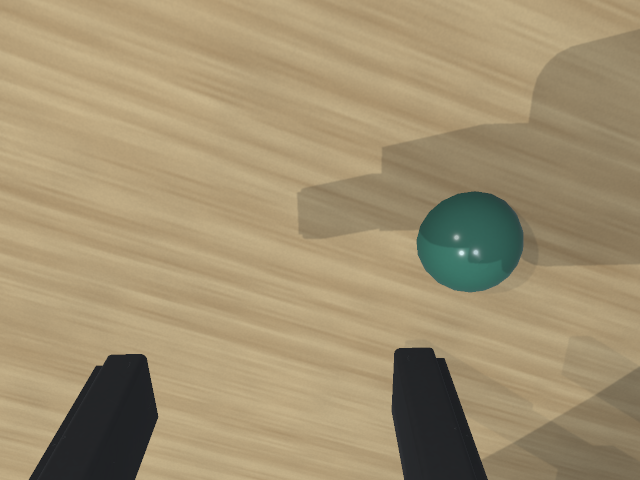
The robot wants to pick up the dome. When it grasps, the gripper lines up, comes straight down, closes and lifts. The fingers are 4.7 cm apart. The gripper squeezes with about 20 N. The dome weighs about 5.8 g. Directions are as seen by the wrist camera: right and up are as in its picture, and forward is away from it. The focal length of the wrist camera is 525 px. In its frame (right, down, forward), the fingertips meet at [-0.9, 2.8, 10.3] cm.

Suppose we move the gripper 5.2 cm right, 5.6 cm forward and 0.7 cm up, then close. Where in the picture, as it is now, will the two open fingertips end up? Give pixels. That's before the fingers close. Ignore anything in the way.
[382, 311] and [537, 307]

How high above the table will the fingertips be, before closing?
1.8 cm

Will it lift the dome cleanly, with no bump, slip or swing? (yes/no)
no
